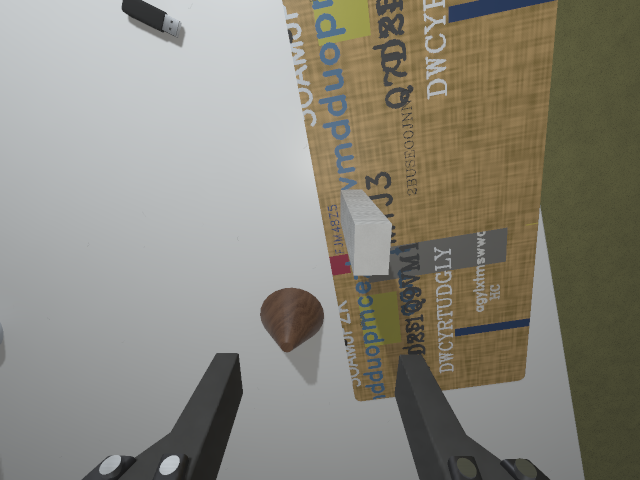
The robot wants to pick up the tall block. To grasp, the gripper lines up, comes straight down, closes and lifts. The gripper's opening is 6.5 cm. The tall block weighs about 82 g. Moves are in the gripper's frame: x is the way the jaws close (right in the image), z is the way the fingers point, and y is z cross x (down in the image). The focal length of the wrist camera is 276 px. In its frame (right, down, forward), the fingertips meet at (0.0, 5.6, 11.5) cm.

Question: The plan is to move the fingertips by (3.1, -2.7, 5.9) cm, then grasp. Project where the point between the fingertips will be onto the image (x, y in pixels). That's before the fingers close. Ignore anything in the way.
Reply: (372, 258)

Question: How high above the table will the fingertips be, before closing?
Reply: 13.2 cm

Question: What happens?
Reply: The fingers miss it, and close on air.

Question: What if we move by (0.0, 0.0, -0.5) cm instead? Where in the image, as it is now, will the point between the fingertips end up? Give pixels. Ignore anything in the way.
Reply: (318, 383)

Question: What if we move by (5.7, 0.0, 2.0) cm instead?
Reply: (436, 343)

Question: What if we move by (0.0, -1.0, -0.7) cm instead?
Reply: (318, 368)

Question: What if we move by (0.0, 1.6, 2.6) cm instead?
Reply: (319, 358)
